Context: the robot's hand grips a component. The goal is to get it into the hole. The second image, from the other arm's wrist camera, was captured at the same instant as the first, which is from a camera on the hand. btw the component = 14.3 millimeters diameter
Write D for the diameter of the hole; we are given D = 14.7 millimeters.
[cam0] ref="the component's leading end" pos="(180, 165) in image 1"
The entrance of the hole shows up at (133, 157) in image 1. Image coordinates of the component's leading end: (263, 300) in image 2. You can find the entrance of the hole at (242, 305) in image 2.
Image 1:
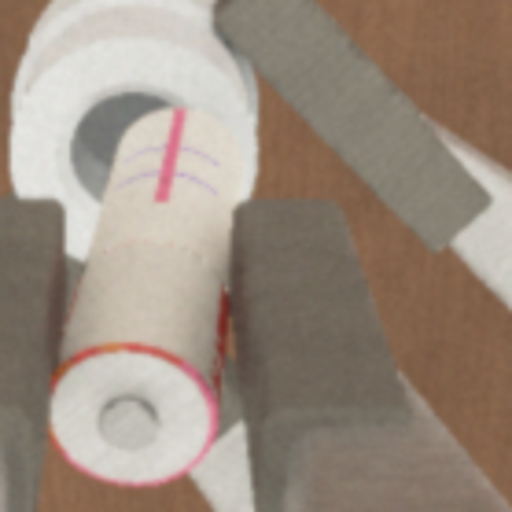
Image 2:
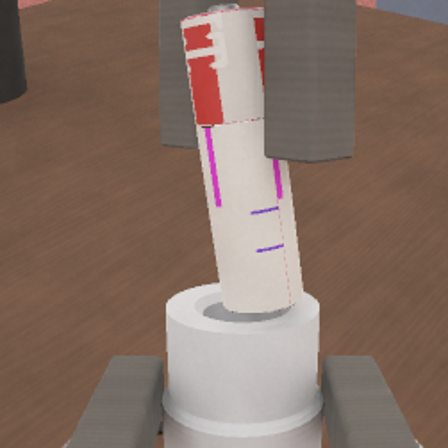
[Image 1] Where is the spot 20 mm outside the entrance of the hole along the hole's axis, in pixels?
(130, 221)
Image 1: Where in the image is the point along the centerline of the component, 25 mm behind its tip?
(159, 272)
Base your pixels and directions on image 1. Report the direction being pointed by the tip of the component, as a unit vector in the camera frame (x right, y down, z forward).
[0.11, -0.30, 0.95]
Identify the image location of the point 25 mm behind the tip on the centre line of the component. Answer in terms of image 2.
(244, 160)
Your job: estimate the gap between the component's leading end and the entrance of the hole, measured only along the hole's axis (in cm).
0.2
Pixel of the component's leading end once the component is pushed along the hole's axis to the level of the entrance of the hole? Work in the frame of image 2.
(263, 312)
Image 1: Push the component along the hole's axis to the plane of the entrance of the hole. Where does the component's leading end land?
(179, 159)
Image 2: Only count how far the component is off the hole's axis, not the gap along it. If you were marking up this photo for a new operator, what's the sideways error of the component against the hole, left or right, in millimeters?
Right, 4 mm
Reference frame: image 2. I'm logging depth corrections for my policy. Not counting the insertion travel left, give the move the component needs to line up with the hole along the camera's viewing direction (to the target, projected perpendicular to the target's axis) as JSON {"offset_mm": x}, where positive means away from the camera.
{"offset_mm": 4}
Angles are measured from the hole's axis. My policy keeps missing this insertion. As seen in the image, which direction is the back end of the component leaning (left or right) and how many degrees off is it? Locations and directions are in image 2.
Left, 8 degrees
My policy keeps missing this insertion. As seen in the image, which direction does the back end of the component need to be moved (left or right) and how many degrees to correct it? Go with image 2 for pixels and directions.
Right, 8 degrees
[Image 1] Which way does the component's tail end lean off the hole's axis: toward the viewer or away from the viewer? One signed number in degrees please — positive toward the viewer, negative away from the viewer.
-5
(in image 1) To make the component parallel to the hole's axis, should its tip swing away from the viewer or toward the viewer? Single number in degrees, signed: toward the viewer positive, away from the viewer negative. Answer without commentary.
-5
